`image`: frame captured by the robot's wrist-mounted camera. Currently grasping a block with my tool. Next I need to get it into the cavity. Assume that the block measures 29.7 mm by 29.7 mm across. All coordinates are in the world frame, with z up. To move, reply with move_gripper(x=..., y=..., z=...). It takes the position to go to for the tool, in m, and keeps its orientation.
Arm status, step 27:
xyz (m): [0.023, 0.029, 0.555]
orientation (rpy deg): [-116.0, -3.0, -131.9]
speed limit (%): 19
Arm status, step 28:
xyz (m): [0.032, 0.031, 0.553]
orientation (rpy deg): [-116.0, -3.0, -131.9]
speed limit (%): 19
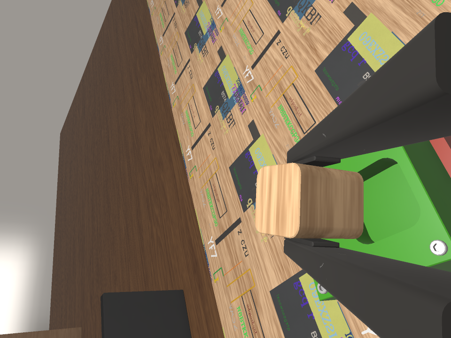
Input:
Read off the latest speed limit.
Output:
19%
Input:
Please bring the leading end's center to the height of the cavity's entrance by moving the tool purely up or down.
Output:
move_gripper(x=0.032, y=0.031, z=0.536)
